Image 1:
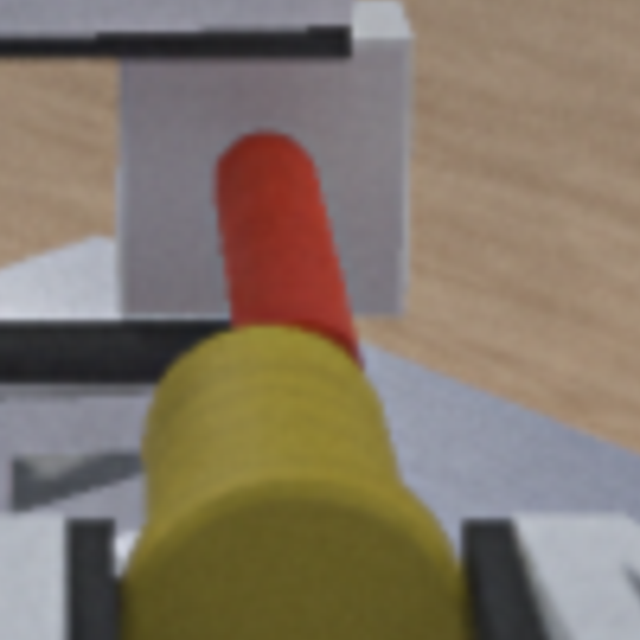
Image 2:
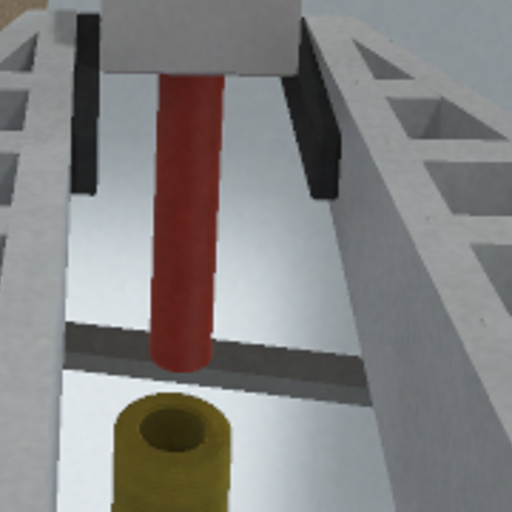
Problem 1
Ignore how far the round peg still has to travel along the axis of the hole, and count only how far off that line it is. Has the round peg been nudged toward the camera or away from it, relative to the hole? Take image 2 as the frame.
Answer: Away from it

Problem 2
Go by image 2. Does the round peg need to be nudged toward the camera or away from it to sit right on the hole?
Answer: Toward it

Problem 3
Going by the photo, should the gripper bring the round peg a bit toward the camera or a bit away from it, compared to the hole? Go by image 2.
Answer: A bit toward the camera, 2 mm.
